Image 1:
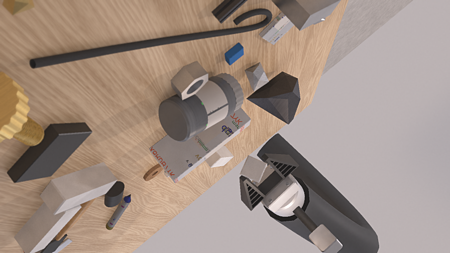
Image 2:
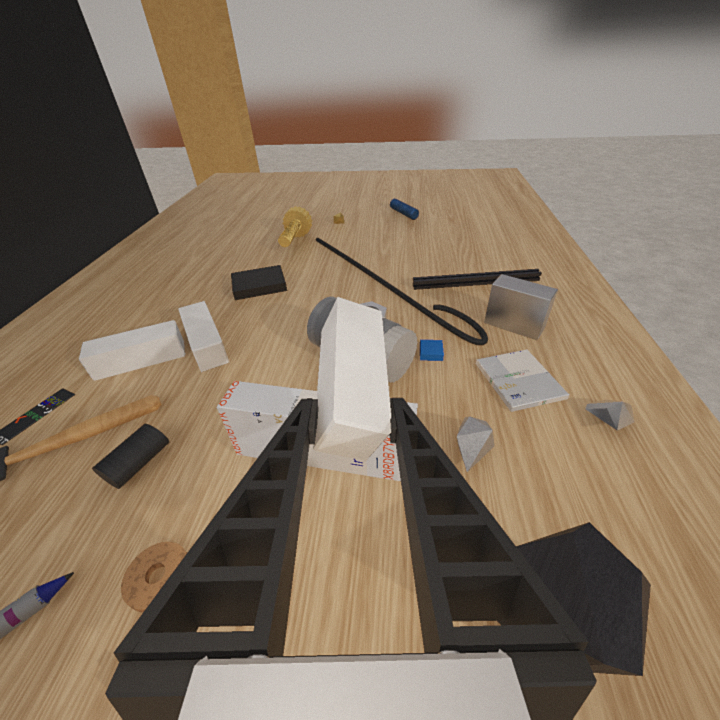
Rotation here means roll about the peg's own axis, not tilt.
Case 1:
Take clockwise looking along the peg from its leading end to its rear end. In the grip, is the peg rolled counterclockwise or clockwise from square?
counterclockwise
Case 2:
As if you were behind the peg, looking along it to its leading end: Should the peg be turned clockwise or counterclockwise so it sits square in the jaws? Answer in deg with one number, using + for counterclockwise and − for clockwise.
23
